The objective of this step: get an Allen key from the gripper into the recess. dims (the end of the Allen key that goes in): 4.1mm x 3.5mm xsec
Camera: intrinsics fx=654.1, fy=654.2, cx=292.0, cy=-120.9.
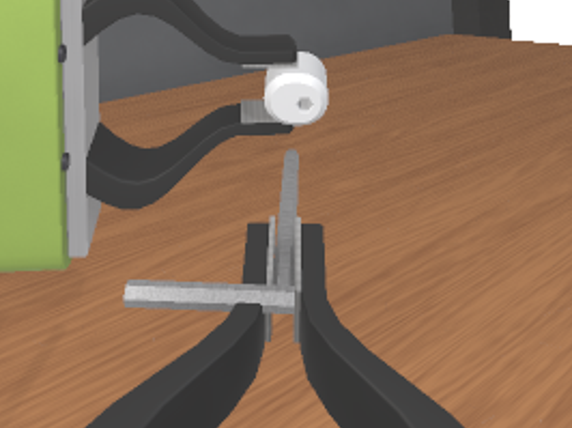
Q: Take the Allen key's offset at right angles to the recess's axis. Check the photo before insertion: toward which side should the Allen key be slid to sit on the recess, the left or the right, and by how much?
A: The right, 3.8 mm
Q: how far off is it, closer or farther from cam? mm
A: farther, 10.4 mm
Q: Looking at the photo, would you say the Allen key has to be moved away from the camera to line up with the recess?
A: No
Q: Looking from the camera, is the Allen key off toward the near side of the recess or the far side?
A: Far side
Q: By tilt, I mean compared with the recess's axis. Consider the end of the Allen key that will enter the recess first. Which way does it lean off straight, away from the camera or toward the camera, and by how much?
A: Away from the camera, 17°
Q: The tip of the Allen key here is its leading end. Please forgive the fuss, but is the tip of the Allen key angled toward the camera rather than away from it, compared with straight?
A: No
